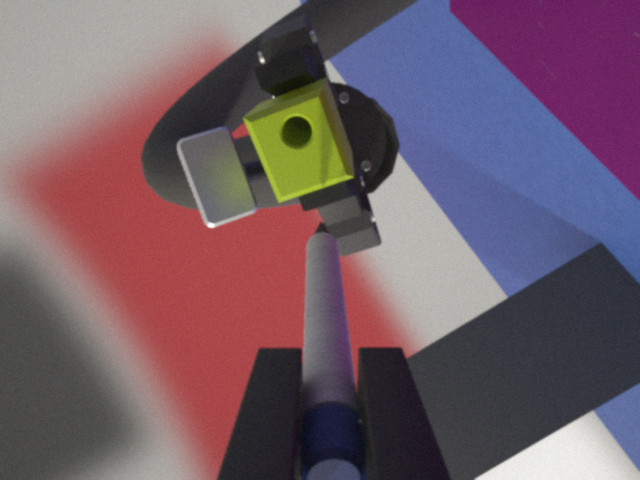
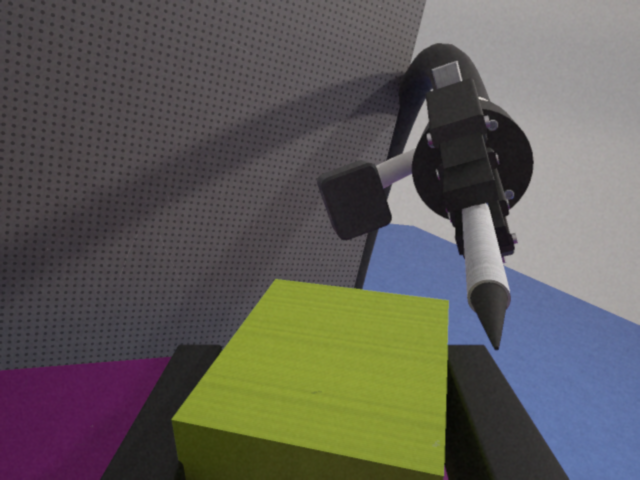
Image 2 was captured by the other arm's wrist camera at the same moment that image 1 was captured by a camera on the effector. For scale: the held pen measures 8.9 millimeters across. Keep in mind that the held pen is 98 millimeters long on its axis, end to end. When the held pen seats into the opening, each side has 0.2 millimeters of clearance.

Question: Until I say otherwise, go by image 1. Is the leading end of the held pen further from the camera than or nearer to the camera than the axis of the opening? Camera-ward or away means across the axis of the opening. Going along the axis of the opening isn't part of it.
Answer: Further
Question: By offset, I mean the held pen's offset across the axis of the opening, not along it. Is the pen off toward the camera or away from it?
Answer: away
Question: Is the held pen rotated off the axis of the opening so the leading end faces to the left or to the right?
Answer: Left
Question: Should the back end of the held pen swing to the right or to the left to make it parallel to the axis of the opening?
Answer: Left
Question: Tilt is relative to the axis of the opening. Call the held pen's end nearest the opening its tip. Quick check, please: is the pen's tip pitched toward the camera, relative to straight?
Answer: No
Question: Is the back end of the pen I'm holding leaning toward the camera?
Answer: Yes.
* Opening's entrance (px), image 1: [296, 131]
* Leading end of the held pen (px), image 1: [321, 222]
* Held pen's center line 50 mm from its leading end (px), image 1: [324, 299]
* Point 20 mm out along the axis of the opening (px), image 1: [290, 145]
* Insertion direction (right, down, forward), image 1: [0.04, -0.40, 0.92]
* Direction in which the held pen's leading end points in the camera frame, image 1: [-0.01, -0.38, 0.93]
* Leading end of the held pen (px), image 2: [496, 348]
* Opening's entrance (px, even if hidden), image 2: [330, 348]
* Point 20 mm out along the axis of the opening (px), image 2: [351, 296]
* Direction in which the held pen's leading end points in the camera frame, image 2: [-0.26, 0.33, -0.91]
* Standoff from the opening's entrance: 3.8 mm
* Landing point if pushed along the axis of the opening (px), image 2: [498, 361]
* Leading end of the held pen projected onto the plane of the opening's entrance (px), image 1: [321, 218]
